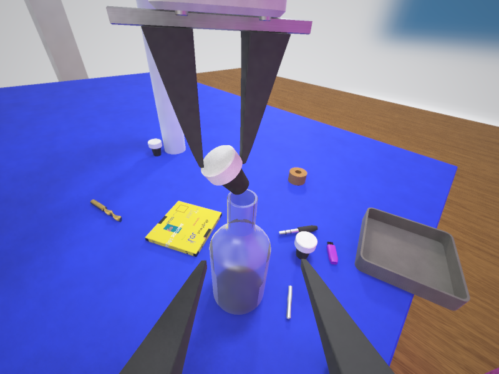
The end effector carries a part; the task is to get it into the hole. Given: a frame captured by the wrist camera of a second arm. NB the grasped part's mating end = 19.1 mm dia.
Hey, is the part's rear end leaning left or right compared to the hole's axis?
left

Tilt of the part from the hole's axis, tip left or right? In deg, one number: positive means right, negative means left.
+30

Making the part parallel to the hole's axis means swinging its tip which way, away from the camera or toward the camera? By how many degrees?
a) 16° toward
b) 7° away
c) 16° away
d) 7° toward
a

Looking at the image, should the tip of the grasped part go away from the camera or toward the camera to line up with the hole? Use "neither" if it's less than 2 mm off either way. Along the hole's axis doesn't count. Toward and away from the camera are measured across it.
neither

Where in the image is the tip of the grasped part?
x=240, y=186

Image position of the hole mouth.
x=242, y=197

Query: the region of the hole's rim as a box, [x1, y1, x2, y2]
[229, 189, 255, 205]

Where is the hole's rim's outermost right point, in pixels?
x=255, y=197

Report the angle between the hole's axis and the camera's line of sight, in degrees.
50

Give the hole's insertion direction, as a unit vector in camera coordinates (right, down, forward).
[-0.05, 0.80, 0.60]

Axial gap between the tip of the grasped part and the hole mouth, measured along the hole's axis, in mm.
10.4 mm

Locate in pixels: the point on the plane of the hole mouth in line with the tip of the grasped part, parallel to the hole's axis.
x=239, y=196
